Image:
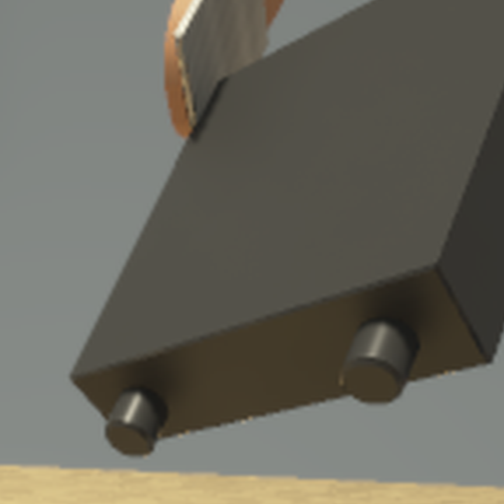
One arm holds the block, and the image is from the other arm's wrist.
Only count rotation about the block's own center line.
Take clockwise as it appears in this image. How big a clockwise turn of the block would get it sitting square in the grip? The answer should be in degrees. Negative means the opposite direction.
25
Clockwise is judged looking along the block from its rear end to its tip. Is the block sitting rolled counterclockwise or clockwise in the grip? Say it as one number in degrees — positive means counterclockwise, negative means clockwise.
-25
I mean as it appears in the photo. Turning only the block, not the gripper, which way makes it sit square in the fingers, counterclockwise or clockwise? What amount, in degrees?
25 degrees clockwise
